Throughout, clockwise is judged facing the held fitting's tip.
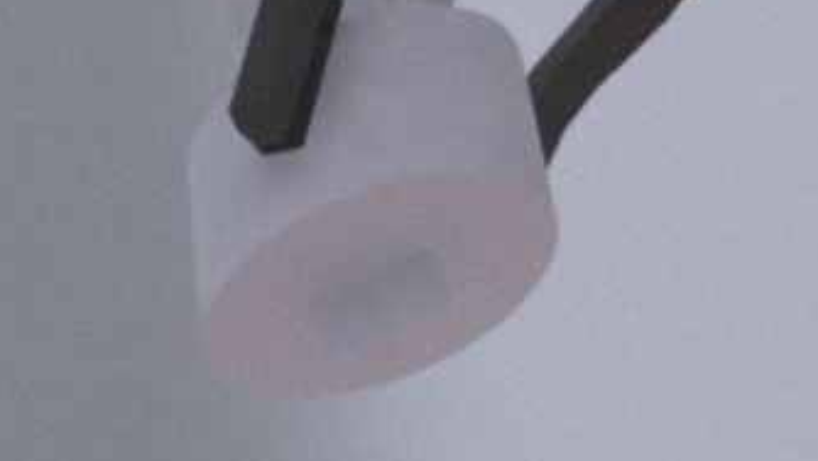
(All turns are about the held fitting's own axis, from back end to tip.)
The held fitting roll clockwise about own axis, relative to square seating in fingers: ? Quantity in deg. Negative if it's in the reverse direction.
+5
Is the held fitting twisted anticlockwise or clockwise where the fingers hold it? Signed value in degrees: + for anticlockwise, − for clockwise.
-5
